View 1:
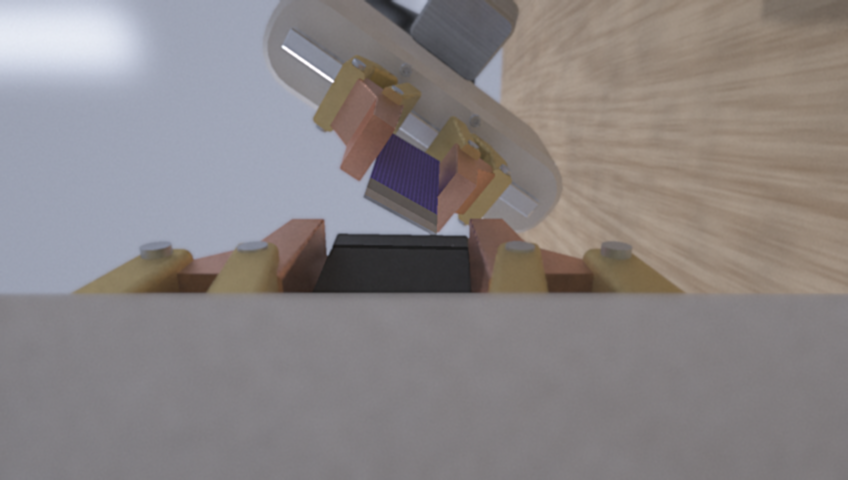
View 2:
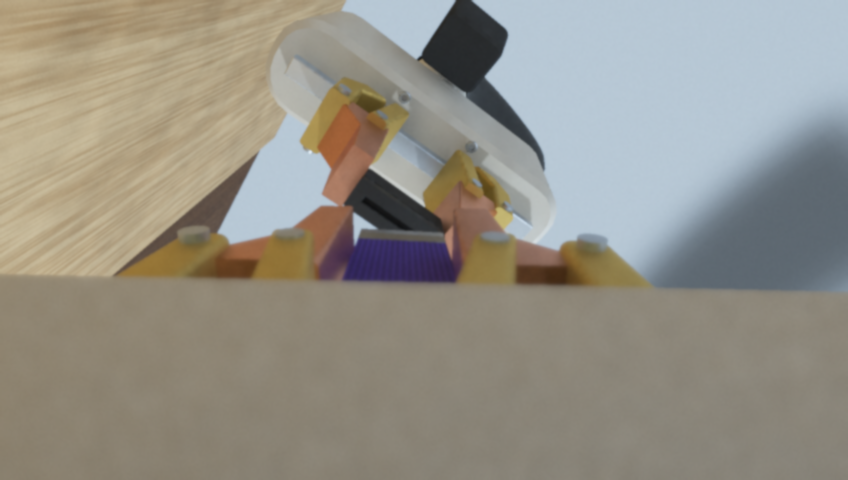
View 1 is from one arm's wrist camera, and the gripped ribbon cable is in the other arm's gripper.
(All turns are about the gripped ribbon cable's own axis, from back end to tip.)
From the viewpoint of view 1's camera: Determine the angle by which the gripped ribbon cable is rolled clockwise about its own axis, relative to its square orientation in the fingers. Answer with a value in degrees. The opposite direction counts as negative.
-3
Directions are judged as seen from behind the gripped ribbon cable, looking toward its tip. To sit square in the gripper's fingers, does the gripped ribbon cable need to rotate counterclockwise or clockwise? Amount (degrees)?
3° counterclockwise
